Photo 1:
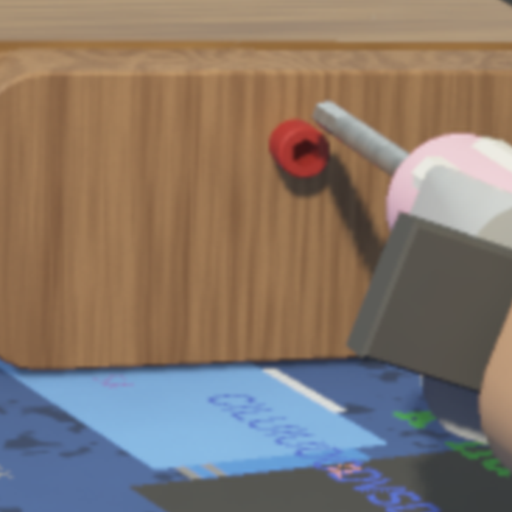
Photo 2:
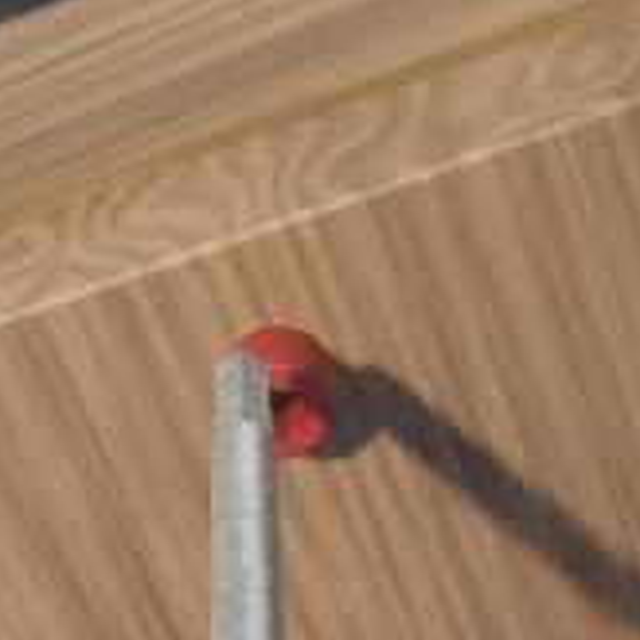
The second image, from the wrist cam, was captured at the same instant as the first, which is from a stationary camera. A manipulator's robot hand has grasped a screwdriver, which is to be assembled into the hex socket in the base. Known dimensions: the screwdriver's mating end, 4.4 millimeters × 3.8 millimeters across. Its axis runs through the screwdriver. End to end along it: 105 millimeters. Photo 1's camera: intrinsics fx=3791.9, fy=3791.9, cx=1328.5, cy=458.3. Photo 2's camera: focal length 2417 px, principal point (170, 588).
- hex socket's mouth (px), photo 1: (305, 153)
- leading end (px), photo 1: (324, 114)
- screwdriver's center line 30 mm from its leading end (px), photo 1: (390, 159)
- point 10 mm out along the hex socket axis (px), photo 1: (324, 167)
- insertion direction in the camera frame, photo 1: [-0.51, -0.29, 0.81]
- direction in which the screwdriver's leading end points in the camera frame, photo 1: [-0.54, -0.30, 0.79]
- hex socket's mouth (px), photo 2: (277, 414)
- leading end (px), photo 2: (241, 375)
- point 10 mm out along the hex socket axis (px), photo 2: (275, 485)
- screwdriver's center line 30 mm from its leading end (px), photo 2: (247, 620)
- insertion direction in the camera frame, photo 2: [0.05, -0.56, 0.82]
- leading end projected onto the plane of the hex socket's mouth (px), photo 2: (243, 323)
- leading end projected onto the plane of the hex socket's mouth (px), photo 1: (310, 103)
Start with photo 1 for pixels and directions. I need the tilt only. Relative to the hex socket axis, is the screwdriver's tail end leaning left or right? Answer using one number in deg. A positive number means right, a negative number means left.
+2
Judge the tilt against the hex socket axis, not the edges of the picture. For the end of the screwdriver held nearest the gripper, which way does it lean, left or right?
right
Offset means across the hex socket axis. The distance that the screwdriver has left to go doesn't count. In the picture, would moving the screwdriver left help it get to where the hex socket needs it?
Yes
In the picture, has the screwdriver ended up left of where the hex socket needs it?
No
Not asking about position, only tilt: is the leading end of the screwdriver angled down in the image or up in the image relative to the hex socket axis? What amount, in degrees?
up, 1°
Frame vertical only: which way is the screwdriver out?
Toward the top
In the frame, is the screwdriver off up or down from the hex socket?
up
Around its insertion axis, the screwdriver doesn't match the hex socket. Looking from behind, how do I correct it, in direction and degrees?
Counter-clockwise by 20°
